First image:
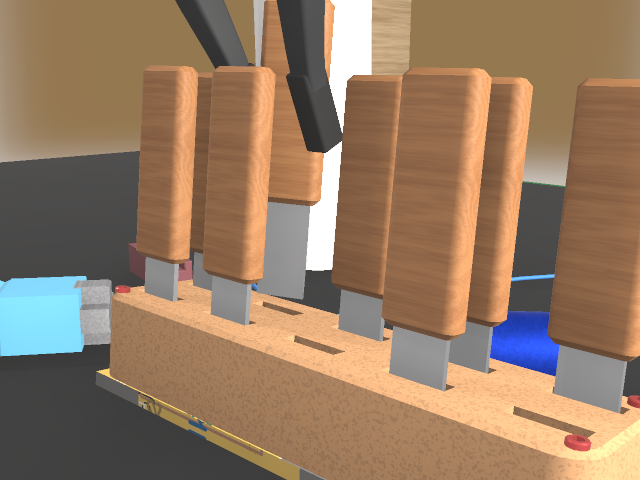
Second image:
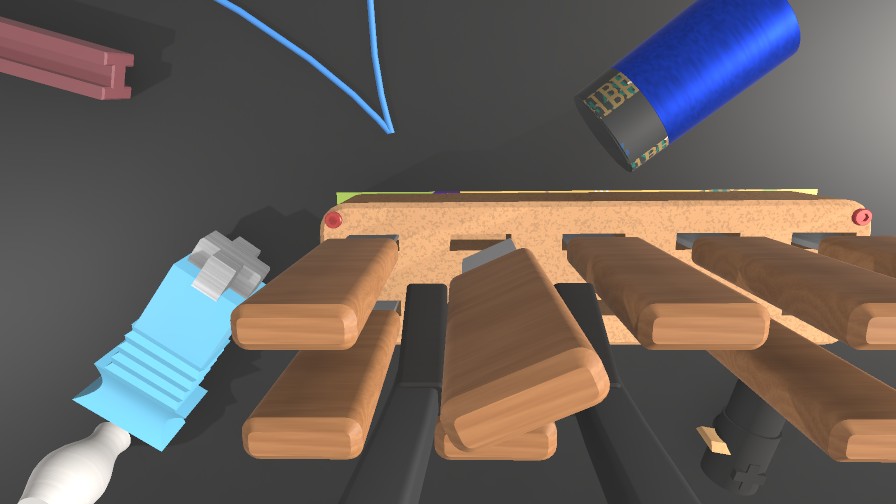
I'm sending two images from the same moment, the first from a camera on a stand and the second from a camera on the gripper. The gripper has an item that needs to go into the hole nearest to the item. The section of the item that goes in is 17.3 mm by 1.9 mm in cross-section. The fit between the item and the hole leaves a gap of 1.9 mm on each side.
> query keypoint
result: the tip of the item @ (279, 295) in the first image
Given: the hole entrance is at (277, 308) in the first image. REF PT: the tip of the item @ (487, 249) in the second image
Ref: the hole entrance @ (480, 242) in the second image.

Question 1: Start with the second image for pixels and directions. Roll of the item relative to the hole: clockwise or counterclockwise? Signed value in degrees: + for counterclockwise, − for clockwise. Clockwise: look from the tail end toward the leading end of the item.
24.2

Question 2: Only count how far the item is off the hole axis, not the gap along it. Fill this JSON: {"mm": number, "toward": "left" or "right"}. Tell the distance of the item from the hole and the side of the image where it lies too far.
{"mm": 2.0, "toward": "right"}

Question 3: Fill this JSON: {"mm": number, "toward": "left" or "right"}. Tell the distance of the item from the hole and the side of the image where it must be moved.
{"mm": 2.0, "toward": "left"}

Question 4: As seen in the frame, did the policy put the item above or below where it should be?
Below

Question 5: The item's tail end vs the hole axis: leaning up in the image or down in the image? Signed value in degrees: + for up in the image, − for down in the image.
-0.1

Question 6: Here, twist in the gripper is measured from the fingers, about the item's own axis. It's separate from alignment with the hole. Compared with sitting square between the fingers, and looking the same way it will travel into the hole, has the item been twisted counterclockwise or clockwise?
counterclockwise

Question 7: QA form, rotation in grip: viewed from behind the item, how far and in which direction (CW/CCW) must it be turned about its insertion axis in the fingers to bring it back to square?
24.2° CW

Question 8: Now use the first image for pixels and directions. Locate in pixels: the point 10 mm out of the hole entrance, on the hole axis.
(279, 281)

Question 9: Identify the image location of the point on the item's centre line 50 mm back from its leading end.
(289, 155)

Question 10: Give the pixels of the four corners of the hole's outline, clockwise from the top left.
(251, 303), (262, 301), (304, 313), (293, 315)

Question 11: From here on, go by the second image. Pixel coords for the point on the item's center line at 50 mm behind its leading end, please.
(497, 294)

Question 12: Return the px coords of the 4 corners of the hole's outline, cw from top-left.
(449, 234), (511, 234), (511, 250), (449, 250)

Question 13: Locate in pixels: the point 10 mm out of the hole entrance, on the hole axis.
(481, 248)

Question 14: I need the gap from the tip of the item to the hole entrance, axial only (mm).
5.1 mm

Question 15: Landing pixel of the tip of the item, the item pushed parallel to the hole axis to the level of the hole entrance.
(486, 246)

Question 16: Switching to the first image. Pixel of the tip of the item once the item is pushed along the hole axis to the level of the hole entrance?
(278, 309)
